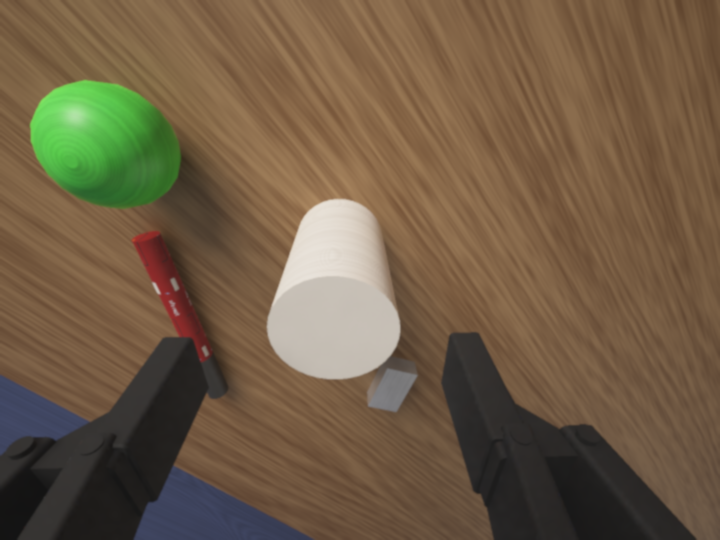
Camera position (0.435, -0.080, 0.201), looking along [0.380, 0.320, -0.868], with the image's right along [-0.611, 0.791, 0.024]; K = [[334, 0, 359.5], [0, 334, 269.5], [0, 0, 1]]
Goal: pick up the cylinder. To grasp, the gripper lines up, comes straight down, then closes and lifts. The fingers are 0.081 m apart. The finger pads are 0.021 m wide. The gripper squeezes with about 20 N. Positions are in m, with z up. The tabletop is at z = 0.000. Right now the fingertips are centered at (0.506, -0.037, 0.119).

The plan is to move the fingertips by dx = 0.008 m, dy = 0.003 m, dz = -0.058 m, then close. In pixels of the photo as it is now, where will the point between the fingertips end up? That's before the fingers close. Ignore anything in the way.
(327, 288)

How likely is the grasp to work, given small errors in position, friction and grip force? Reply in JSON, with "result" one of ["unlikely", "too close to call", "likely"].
{"result": "likely"}
